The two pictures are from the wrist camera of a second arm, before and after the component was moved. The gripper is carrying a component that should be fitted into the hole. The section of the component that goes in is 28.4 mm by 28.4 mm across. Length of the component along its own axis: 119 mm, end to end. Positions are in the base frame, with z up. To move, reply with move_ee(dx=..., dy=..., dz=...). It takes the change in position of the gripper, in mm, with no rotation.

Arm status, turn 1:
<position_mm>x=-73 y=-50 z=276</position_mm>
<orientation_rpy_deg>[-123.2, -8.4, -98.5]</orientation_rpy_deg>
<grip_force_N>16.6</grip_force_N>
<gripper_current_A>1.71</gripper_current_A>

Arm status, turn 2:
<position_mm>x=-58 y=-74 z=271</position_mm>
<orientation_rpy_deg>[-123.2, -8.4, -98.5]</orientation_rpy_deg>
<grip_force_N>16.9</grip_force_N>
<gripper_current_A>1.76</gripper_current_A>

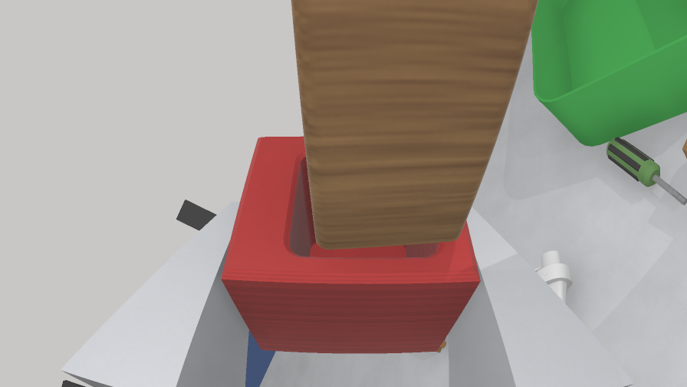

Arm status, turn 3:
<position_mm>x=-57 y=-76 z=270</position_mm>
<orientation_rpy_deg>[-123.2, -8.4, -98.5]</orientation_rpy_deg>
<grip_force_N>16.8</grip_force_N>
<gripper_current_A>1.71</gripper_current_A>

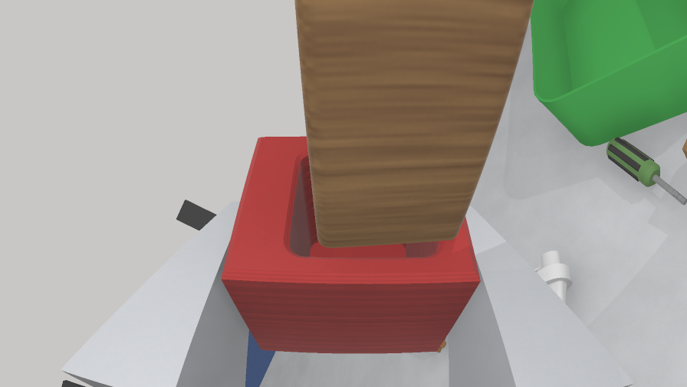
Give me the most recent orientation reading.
[-123.2, -8.4, -98.5]
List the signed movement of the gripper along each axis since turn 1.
x=16 y=-26 z=-6
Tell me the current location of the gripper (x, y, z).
x=-57 y=-76 z=270
